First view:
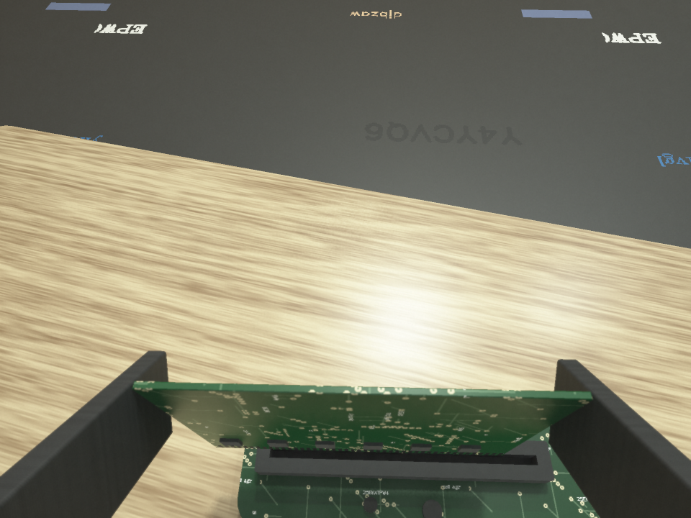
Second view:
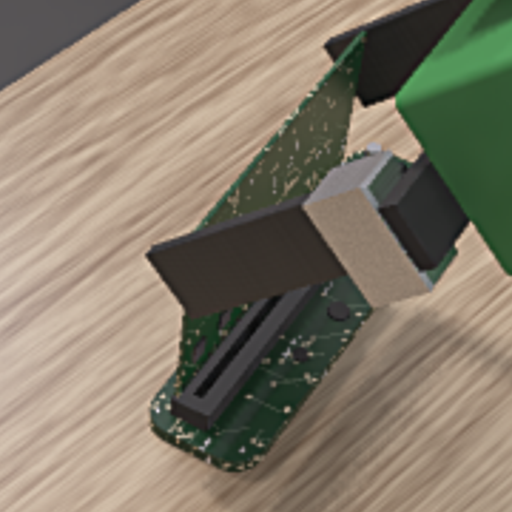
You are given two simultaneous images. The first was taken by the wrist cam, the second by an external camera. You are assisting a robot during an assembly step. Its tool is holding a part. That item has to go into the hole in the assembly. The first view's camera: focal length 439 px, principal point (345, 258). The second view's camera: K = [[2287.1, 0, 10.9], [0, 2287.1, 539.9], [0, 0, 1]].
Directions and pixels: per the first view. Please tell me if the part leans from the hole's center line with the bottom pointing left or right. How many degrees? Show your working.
Bottom at (357, 448)
50 mm back along its center line: (358, 408)
If it were straight, that would be at (358, 408)
The difference has a component of 0.0 px left
At about 4.44 px/mm, that's 0.0 / 4.44 = 0.0 mm
Its rear end leans asin(0.0 / 50) = 0° that way
=> 0°

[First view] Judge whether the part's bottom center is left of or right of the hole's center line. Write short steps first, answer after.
Bottom at (357, 448), hole at (402, 456)
Gap along the axis ≈ 14.7 mm
Pushed straight in, it lands at (357, 456)
Its miss has a component of 44.6 px left
Scale that way ≈ 2.87 px/mm
Offset = 44.6 / 2.87 = 15.5 mm
=> left

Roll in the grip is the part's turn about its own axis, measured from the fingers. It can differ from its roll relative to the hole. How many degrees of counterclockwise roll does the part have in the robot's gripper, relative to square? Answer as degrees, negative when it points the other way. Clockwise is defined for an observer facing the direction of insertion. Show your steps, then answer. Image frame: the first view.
Across its bottom, its midline runs from (223, 445) to (494, 452)
Square in the fingers, that would run from (223, 445) to (494, 452)
So it's rolled about 0°
=> 0

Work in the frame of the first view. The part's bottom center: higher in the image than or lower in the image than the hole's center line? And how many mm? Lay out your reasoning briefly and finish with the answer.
Bottom at (357, 448), hole at (402, 456)
Gap along the axis ≈ 14.7 mm
Pushed straight in, it lands at (357, 456)
Its miss has a component of 0.1 px down in the image
Scale that way ≈ 3.11 px/mm
Offset = 0.1 / 3.11 = 0.0 mm
=> 0.0 mm
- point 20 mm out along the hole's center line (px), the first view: (407, 445)
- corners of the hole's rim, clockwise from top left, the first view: (272, 447), (533, 455), (535, 465), (271, 457)
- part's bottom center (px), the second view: (257, 294)
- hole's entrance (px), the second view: (277, 296)
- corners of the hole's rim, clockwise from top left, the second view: (345, 201), (355, 205), (203, 397), (194, 392)
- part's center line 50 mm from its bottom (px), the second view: (276, 166)
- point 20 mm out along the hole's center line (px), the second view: (284, 248)
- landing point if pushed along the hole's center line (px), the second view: (252, 329)
